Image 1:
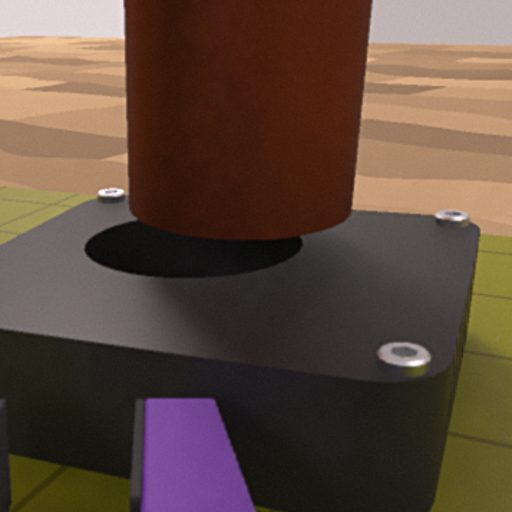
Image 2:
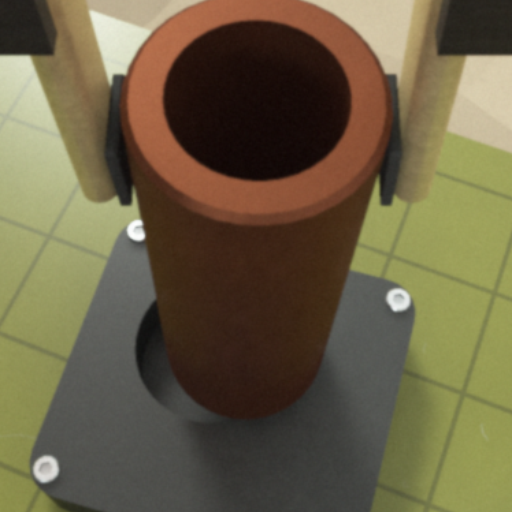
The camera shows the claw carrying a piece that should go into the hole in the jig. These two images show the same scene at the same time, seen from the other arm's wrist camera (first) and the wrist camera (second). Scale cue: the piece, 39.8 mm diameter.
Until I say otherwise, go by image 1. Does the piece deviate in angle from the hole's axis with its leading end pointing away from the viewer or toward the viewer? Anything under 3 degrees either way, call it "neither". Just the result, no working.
neither
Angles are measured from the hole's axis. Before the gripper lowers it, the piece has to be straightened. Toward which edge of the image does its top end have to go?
Left
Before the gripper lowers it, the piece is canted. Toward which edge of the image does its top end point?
Right
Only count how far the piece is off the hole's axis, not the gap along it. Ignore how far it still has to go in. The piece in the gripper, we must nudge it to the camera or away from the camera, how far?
Away from the camera, 2 mm.
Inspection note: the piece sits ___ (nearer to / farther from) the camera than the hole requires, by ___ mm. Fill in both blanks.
Nearer to, 2 mm
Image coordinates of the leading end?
(238, 204)
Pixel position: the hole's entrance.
(192, 242)
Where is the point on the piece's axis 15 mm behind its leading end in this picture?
(241, 119)
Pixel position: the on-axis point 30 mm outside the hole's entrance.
(189, 73)
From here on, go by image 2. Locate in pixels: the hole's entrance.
(213, 345)
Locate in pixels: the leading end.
(245, 341)
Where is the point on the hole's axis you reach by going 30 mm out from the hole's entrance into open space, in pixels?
(207, 303)
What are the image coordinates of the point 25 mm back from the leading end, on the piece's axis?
(247, 308)
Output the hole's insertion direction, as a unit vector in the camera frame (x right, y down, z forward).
[-0.02, 0.46, 0.89]
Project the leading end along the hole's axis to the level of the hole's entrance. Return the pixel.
(246, 350)
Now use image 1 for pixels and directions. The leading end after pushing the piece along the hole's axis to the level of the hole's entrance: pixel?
(238, 244)
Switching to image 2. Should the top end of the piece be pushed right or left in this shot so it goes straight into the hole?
Left.
